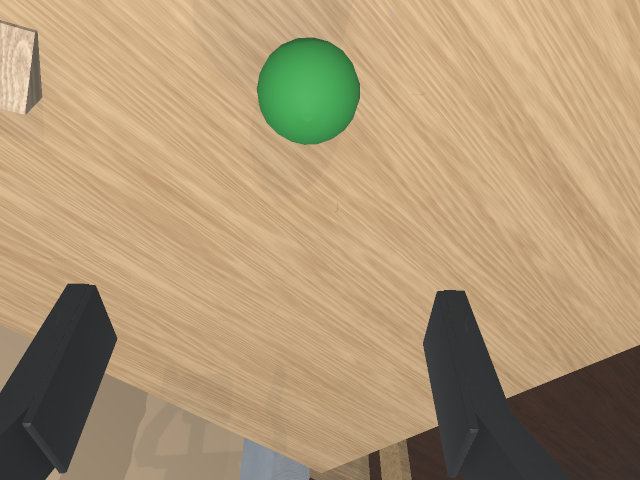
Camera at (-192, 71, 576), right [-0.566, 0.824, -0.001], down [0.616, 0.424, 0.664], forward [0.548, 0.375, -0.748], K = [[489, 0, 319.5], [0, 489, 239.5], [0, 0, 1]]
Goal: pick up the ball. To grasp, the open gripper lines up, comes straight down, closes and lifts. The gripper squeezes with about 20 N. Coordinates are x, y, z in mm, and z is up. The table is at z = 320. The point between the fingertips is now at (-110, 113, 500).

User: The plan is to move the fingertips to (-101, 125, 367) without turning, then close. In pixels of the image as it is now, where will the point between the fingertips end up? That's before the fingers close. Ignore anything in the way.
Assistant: (304, 111)

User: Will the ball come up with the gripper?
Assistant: No

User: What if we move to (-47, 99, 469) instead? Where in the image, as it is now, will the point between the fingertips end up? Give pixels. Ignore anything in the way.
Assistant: (149, 327)

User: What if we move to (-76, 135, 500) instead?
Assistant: (273, 403)

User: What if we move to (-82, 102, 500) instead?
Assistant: (181, 356)

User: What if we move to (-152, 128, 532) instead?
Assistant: (473, 370)
